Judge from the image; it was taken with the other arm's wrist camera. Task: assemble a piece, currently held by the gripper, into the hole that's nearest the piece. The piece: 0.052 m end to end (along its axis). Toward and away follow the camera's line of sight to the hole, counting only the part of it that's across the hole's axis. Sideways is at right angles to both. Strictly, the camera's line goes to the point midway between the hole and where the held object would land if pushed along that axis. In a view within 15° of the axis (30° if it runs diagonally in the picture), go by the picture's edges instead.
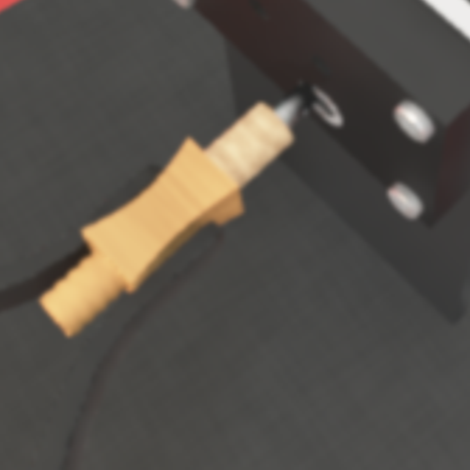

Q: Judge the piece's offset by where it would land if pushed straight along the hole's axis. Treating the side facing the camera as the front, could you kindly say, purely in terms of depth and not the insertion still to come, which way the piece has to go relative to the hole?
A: Toward the back
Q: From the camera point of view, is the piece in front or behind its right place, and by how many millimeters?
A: In front, 3.2 mm
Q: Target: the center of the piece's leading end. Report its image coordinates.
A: (310, 90)
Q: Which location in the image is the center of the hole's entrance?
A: (322, 66)
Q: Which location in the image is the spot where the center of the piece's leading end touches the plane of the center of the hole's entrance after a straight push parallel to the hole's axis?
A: (333, 70)
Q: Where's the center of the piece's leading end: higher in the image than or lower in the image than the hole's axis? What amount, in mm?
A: Lower, 1.8 mm
